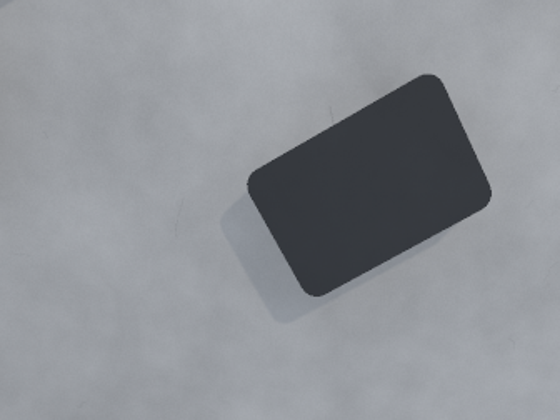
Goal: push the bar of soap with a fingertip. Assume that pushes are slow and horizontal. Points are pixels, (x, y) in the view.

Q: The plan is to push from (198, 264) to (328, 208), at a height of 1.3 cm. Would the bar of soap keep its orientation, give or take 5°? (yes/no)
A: yes
